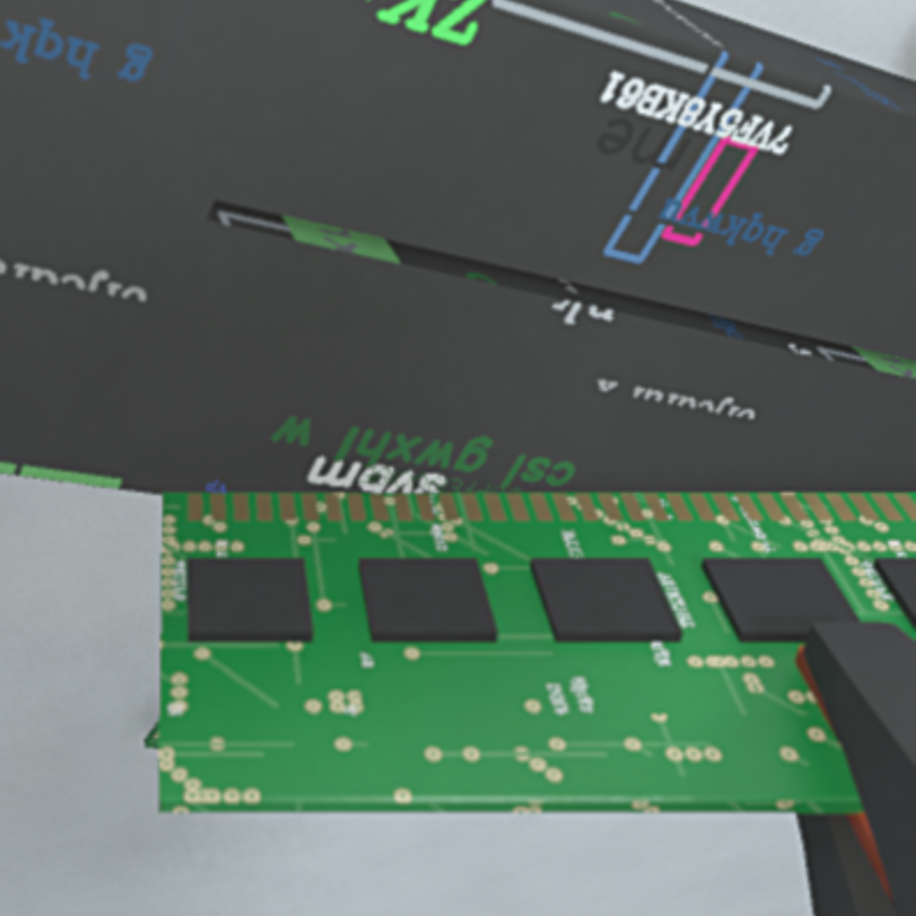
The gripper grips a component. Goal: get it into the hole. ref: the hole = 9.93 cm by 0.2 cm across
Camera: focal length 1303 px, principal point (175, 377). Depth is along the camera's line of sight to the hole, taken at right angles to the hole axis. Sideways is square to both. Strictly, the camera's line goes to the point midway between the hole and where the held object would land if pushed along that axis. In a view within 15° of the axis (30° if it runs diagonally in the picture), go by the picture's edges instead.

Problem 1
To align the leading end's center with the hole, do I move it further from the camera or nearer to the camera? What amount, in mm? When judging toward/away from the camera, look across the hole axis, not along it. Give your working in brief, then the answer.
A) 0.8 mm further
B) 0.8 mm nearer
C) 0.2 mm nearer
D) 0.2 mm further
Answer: Leading end at (720, 498), hole at (664, 312)
Gap along the axis ≈ 20.8 mm
Pushed straight in, it lands at (609, 362)
Its miss has a component of 5.8 px further from the camera
Scale that way ≈ 6.96 px/mm
Offset = 5.8 / 6.96 = 0.8 mm
Answer: B

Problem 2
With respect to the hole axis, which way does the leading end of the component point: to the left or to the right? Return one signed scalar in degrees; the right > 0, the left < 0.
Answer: 6

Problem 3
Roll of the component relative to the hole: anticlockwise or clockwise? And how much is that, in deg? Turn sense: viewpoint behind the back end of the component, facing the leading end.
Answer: 20° anticlockwise

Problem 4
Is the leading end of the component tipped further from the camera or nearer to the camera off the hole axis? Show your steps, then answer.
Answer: If it were straight, the component would be seen about 54° from end-on
It's seen about 44° from end-on
Its back end leans 54 - 44 = 10° nearer to the camera, so its leading end points further from the camera
Answer: Further
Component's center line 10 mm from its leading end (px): (763, 574)
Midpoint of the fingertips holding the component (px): (827, 667)
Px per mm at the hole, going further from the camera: 7.0
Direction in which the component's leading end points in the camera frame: [0.00, -0.54, 0.84]
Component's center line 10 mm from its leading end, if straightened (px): (786, 578)
